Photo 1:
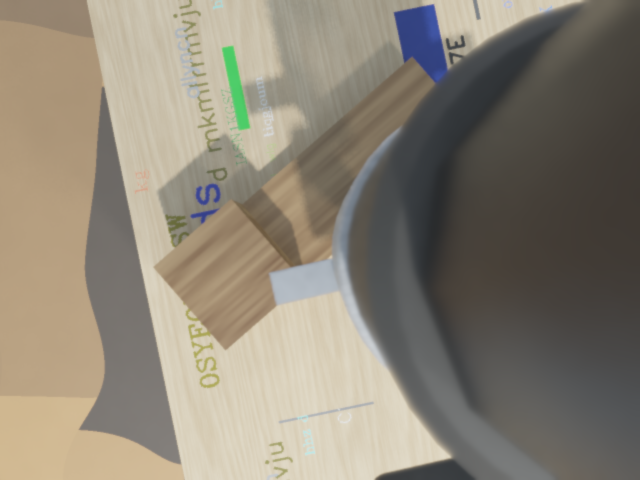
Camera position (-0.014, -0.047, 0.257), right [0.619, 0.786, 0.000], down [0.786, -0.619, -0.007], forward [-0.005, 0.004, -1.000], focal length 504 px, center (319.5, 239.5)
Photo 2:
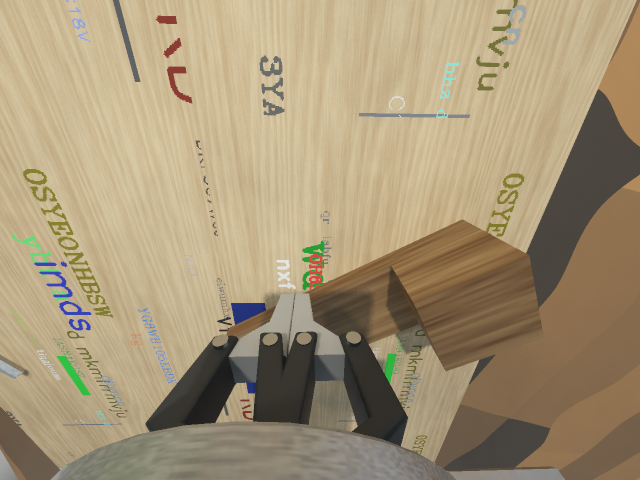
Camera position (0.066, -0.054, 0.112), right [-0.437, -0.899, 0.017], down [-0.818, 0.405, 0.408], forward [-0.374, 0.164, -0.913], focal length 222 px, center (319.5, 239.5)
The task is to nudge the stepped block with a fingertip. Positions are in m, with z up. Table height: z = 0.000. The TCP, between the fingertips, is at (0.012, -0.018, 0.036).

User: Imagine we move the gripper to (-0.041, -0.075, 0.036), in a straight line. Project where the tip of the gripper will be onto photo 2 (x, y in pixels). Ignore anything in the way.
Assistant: (455, 341)

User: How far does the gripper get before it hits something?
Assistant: About 0.051 m
